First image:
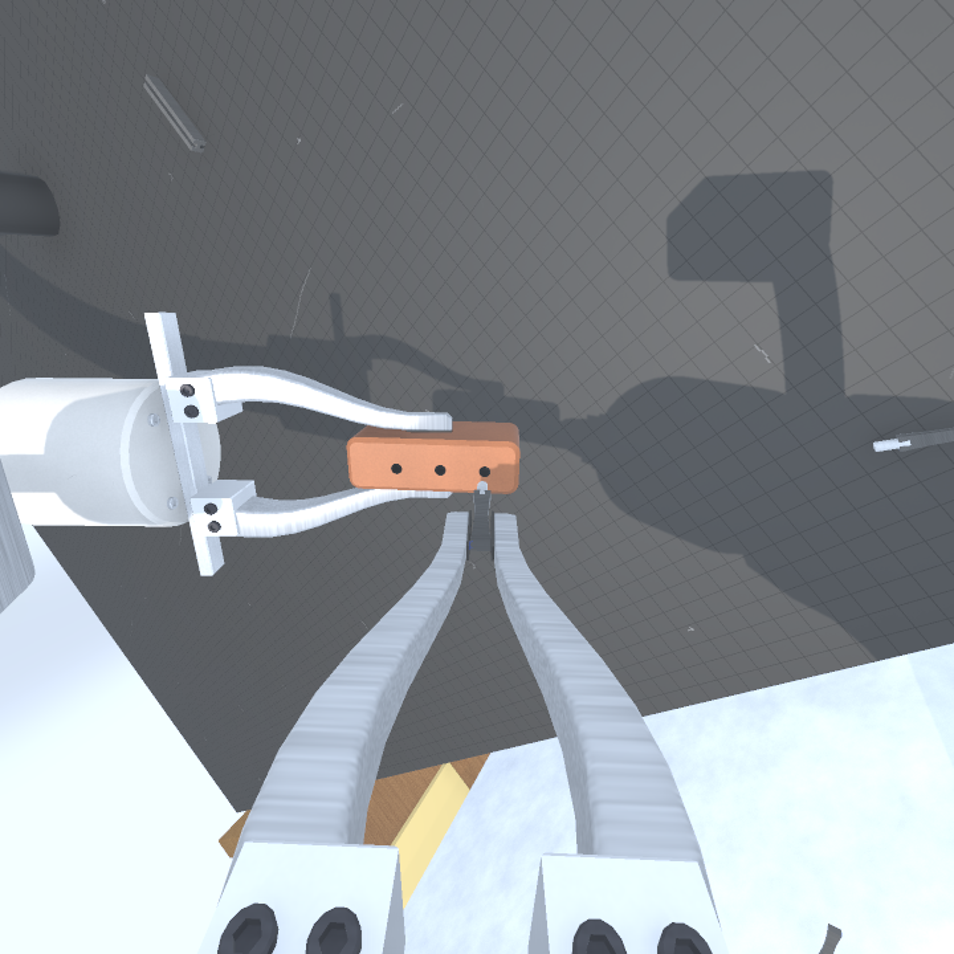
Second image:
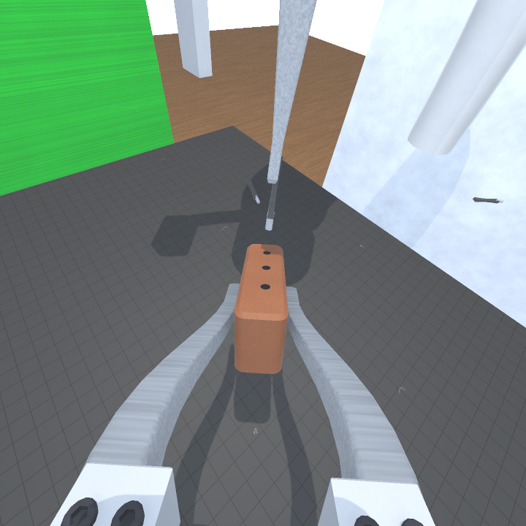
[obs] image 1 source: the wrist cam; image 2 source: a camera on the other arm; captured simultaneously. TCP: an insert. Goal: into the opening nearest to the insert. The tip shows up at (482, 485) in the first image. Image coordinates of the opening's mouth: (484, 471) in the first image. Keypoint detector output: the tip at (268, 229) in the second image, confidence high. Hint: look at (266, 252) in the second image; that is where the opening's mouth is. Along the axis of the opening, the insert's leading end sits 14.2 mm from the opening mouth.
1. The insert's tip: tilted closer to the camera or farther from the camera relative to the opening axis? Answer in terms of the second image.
Closer
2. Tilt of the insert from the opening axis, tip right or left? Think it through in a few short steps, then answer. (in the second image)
Tip at (268, 229)
20 mm back along its center line: (273, 192)
If it were straight, that would be at (270, 192)
The difference has a component of 3.1 px right
At about 1.97 px/mm, that's 3.1 / 1.97 = 1.6 mm
Its tail end leans asin(1.6 / 20) = 5° that way, so its tip points left
Final answer: Left
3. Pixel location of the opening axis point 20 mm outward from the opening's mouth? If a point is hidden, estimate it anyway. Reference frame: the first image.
(481, 491)
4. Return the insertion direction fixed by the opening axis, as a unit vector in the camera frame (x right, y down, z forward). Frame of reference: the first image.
[0.07, -0.32, 0.94]
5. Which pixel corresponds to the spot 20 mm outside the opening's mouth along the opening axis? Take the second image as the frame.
(269, 219)
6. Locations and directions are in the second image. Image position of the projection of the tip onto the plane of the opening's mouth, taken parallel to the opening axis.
(266, 252)
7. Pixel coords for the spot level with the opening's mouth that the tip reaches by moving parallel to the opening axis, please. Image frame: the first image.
(484, 471)
